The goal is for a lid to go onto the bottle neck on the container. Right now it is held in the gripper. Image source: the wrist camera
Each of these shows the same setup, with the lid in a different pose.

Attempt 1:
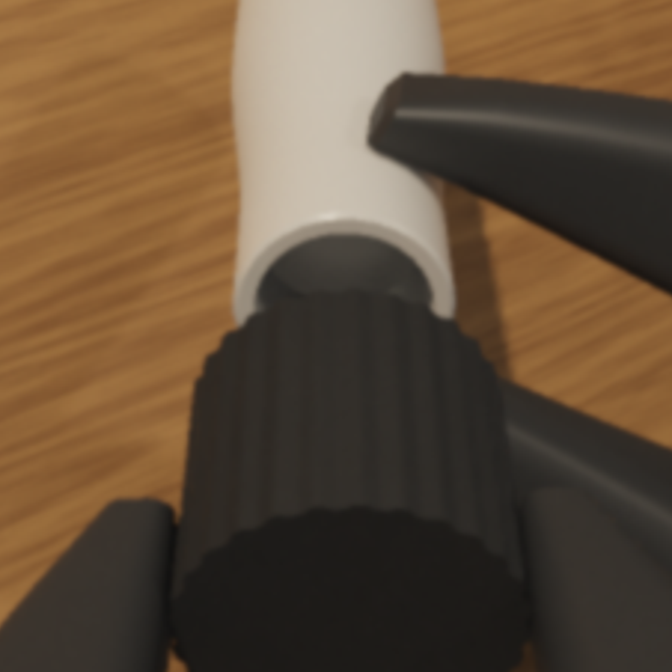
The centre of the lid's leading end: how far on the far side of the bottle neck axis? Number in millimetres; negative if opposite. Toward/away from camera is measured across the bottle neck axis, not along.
-2
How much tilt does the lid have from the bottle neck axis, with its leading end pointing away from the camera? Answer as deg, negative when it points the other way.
-2.8
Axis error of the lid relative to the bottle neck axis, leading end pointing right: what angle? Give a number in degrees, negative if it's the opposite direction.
+0.2
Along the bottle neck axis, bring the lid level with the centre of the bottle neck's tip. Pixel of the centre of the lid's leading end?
(344, 293)

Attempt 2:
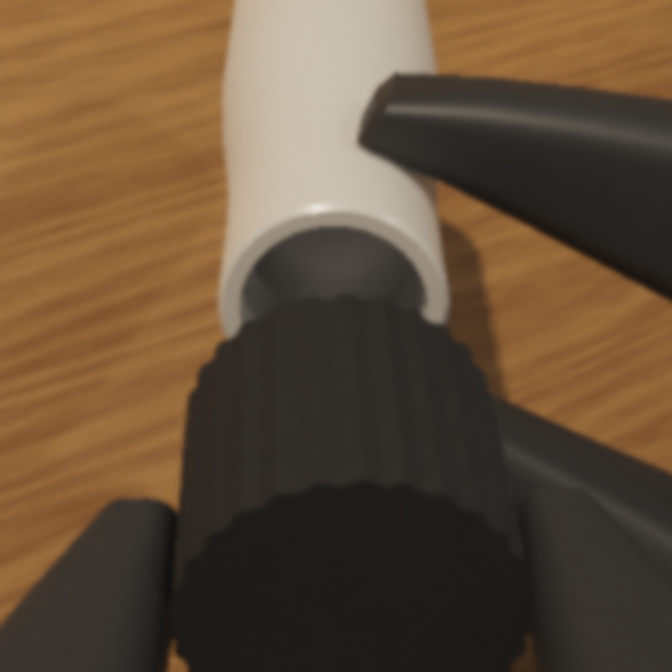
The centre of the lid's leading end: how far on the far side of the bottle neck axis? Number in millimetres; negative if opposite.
+4
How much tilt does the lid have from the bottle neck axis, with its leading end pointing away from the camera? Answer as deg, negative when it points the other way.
-1.3
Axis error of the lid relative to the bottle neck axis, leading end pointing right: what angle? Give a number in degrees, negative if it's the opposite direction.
-1.8
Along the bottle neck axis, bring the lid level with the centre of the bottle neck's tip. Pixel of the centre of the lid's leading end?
(338, 343)

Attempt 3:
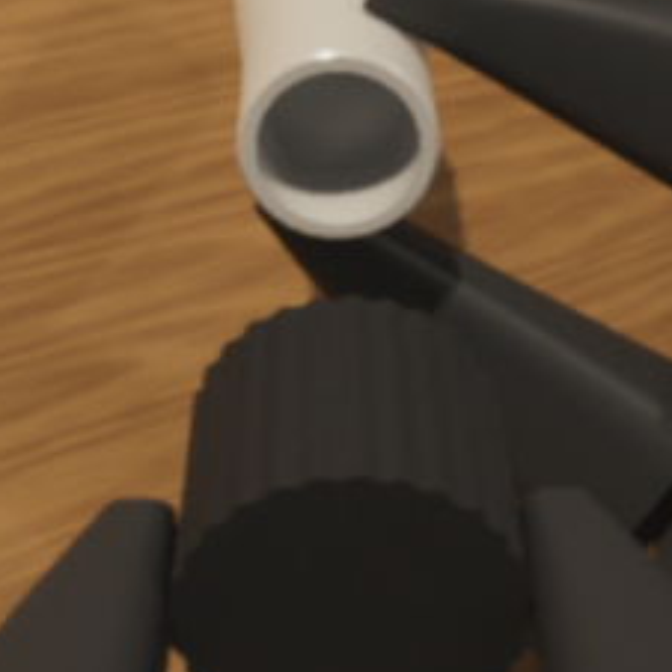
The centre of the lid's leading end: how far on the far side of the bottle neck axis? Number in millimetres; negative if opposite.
+9
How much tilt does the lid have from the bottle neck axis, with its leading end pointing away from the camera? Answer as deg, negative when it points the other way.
0.0
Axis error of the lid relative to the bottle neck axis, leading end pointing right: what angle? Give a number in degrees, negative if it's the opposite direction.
0.0
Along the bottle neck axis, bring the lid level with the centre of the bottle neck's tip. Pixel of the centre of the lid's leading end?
(339, 222)
